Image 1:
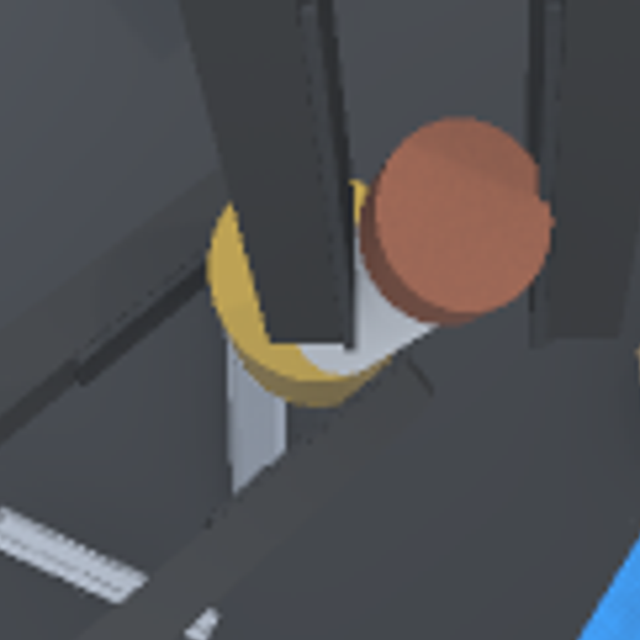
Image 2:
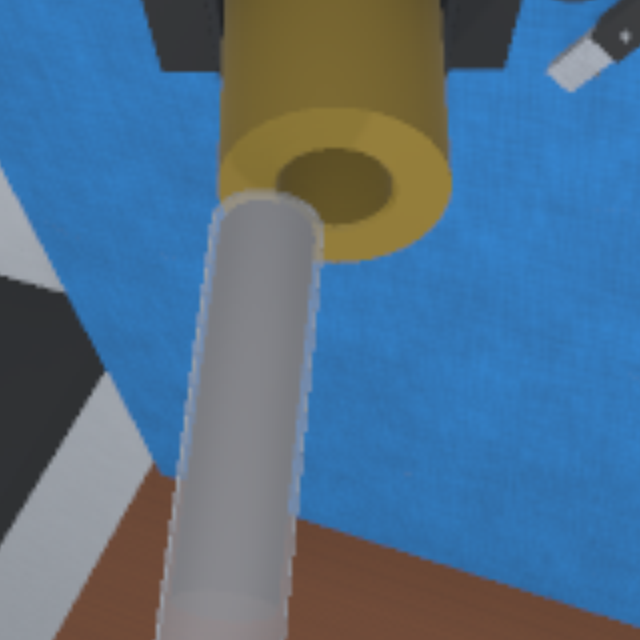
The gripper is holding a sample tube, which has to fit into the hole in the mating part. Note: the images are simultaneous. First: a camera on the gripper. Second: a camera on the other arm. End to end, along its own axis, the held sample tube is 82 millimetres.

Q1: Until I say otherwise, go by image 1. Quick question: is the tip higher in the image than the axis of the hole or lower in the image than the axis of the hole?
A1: lower

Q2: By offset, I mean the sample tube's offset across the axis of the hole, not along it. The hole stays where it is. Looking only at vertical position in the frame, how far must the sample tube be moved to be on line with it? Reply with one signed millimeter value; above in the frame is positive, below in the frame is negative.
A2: +6.8 mm

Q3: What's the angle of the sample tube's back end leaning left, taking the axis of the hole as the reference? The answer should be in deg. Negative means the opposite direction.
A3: -7

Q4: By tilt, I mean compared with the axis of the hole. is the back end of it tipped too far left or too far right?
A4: right
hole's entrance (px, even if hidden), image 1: (311, 275)
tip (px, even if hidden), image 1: (339, 324)
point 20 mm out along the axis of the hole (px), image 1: (310, 248)
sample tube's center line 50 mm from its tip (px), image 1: (402, 270)
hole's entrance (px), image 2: (334, 191)
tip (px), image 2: (269, 219)
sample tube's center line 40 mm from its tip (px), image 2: (229, 557)
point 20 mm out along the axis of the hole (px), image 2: (336, 339)
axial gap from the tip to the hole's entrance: 5.2 mm
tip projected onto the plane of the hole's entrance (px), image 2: (269, 182)
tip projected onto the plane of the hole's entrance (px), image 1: (338, 329)
